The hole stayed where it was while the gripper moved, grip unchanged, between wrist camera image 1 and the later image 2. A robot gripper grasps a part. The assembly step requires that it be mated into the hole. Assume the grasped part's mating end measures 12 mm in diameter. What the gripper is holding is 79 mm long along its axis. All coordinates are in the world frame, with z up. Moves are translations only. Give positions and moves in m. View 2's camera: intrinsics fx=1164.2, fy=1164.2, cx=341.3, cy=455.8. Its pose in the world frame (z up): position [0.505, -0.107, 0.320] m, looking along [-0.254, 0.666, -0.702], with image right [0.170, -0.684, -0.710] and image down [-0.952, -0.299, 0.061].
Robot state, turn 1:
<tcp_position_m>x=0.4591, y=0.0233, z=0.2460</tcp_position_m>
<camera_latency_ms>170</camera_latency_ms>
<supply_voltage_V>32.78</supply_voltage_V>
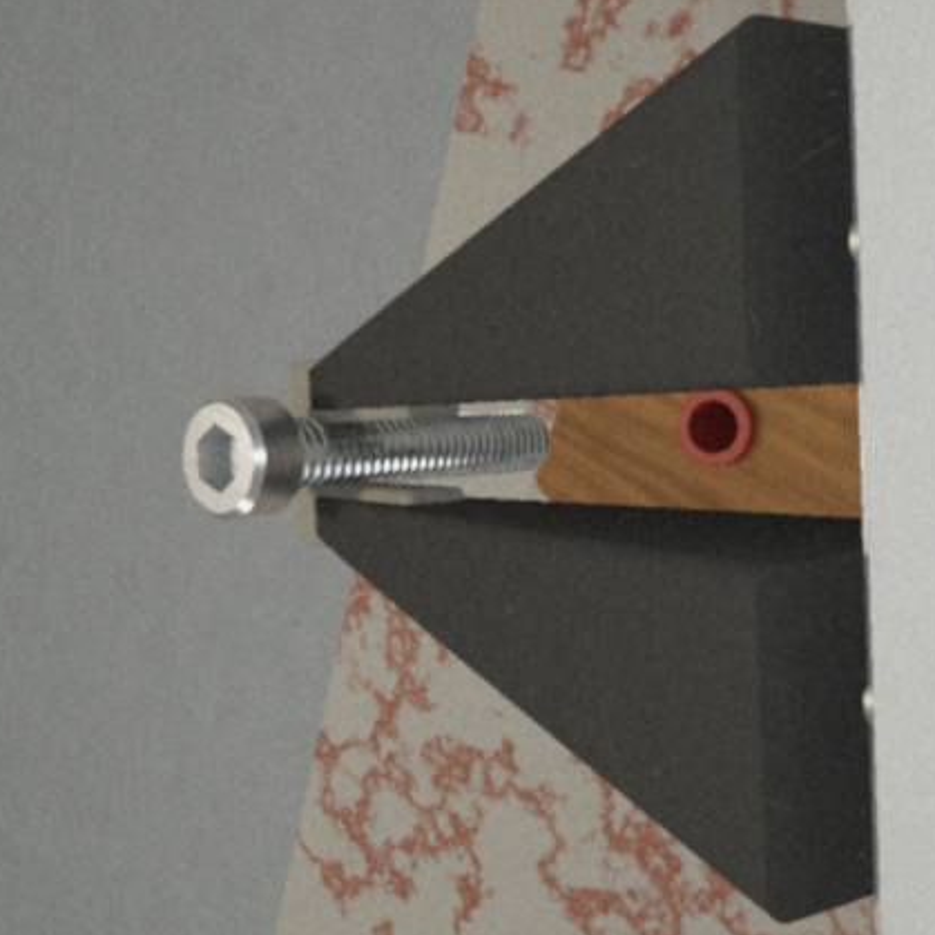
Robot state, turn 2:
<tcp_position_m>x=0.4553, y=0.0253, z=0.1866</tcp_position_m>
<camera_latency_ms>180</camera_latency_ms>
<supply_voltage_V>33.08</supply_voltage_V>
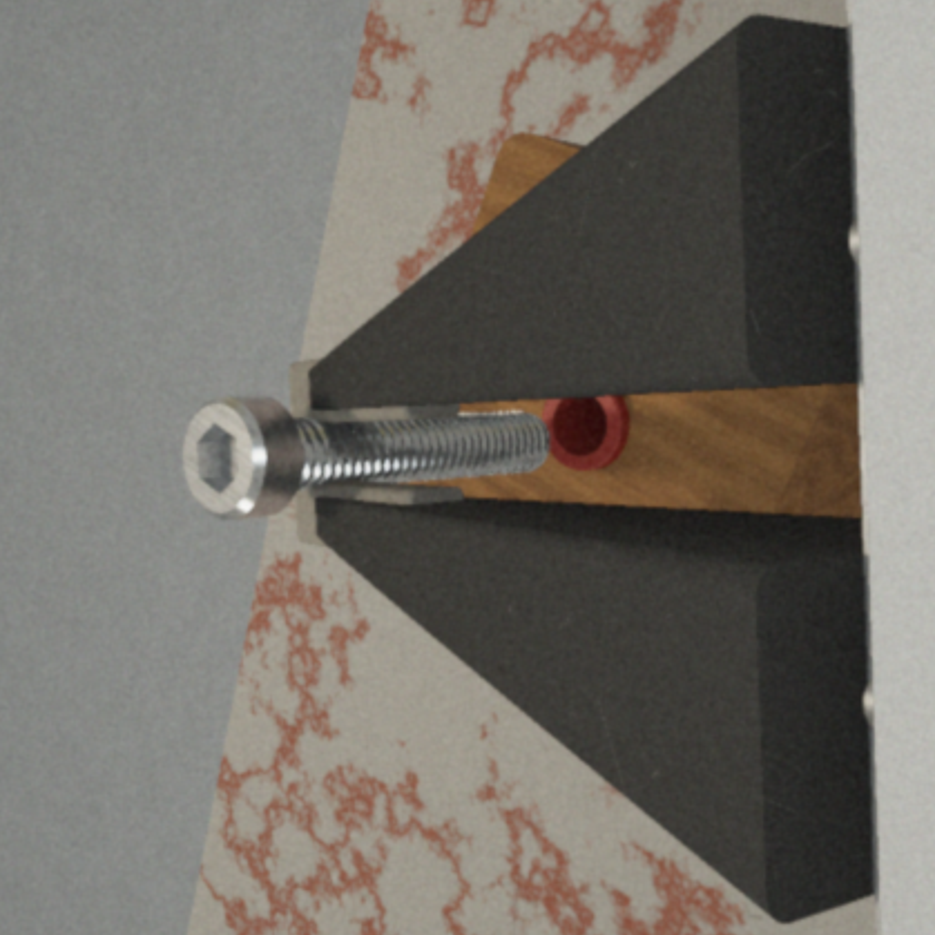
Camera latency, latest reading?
180 ms
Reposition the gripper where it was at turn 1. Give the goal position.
x=0.4591, y=0.0233, z=0.2460
